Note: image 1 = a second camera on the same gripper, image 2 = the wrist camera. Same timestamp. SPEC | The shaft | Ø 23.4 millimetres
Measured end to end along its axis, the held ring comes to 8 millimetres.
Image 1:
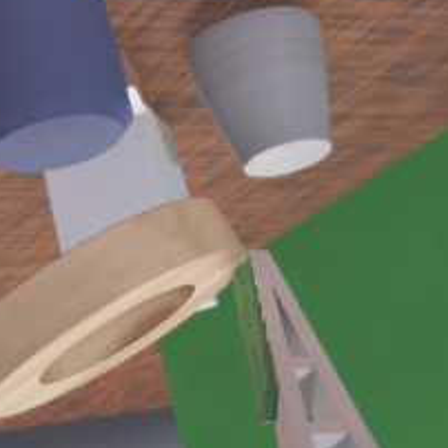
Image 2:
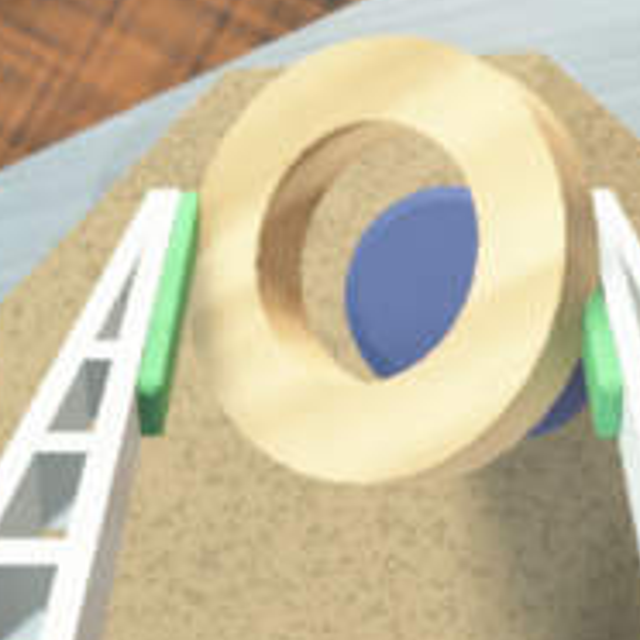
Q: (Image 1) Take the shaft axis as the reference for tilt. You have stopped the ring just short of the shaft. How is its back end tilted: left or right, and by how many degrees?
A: Right, 18°
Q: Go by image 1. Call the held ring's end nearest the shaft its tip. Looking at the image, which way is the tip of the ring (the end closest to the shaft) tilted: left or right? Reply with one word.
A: left
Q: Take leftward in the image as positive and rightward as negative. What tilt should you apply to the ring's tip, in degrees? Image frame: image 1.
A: -18°
